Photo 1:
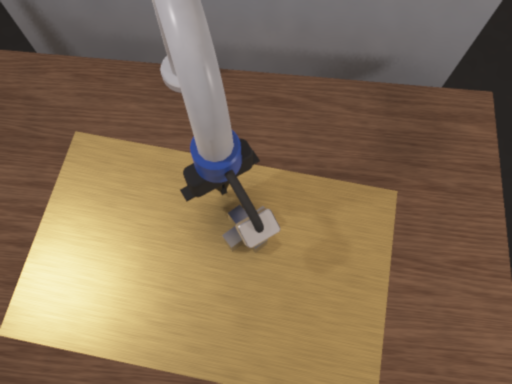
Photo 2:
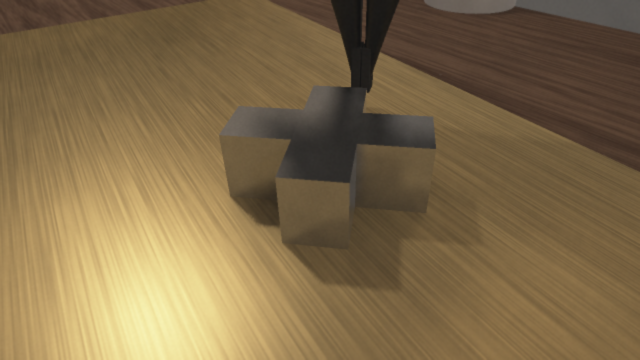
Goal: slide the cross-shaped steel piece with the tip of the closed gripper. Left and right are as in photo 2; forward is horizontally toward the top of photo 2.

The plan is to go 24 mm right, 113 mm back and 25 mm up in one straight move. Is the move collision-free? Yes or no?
No
